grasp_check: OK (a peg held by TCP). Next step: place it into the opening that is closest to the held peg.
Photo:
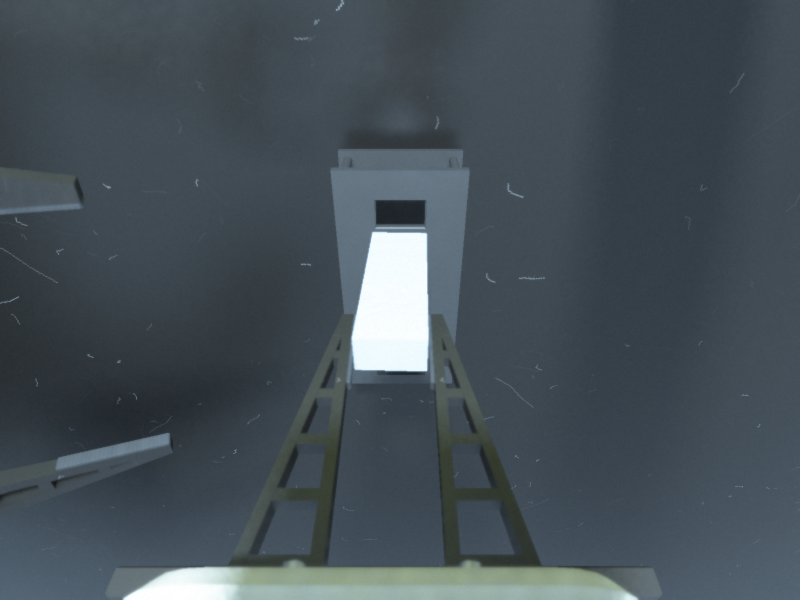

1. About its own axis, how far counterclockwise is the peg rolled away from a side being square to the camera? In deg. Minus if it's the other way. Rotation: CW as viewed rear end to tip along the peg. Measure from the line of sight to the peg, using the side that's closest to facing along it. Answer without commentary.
5
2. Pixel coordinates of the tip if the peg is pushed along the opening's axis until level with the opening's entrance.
[400, 211]
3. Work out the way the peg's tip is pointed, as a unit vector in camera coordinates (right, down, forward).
[0.03, -0.58, 0.81]
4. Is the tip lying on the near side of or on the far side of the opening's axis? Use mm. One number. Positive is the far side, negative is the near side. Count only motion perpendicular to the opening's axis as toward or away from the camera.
-1.7
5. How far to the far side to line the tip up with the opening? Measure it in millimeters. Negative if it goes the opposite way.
1.7
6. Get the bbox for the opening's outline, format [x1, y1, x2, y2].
[375, 201, 425, 227]
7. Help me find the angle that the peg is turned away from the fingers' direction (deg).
7 deg
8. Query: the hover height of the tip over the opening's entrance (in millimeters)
38.9 mm
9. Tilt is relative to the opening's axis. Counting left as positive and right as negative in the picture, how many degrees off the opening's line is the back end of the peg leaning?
2°
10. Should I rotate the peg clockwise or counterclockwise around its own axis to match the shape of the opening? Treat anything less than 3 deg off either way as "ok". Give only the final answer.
ok
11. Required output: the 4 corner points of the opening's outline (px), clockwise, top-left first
[375, 201], [425, 201], [424, 227], [376, 227]
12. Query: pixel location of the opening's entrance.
[400, 214]
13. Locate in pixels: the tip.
[399, 246]
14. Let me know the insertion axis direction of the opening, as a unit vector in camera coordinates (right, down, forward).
[0.00, -0.58, 0.81]
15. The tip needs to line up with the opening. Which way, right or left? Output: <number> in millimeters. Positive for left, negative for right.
-0.1
